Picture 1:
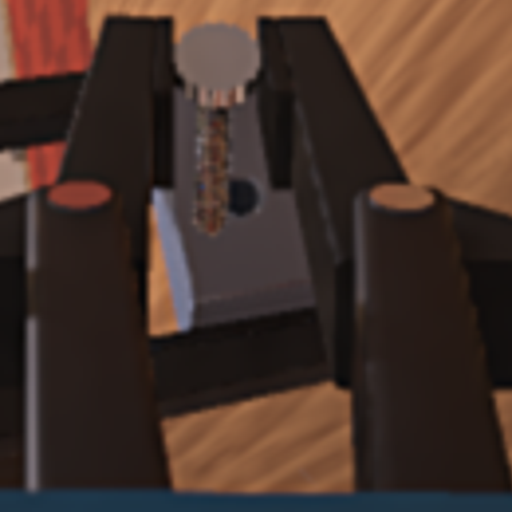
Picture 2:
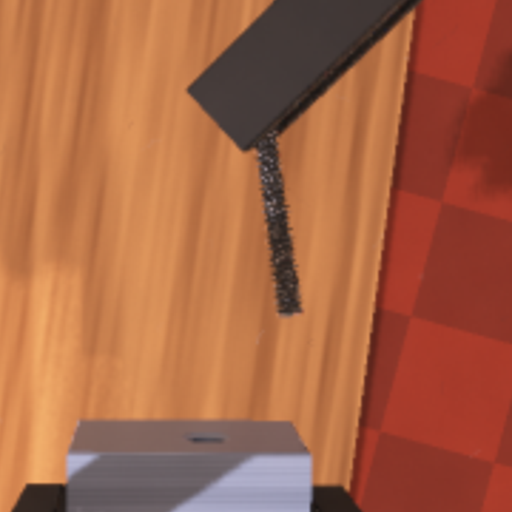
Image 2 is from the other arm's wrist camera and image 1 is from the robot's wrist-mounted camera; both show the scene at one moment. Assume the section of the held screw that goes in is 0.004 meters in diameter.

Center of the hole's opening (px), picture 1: [239, 194]
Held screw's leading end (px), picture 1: [210, 221]
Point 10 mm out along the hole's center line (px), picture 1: [245, 163]
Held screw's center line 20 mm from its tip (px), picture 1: [214, 125]
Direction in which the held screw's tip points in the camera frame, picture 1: [0.00, 0.69, 0.72]
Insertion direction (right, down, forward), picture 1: [-0.03, 0.57, 0.82]
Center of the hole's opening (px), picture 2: [206, 437]
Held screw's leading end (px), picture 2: [290, 314]
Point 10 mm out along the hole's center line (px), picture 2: [207, 368]
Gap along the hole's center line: 0.0185 m
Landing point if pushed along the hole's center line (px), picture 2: [286, 450]
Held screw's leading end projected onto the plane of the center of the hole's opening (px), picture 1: [202, 276]

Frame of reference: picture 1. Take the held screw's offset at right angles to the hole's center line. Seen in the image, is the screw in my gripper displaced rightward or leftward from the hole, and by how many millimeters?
Leftward, 3.2 mm

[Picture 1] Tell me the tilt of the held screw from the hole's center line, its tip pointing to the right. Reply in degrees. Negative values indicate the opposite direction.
3

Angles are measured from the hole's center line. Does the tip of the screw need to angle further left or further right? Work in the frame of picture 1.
Further left

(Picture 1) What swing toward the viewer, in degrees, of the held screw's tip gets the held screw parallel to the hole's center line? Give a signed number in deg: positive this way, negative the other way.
-9

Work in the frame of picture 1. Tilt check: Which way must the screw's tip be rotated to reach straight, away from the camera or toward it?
The tip must be rotated 9° away from the camera.

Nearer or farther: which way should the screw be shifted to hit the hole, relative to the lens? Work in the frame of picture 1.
Farther

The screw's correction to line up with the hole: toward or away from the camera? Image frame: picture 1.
Away
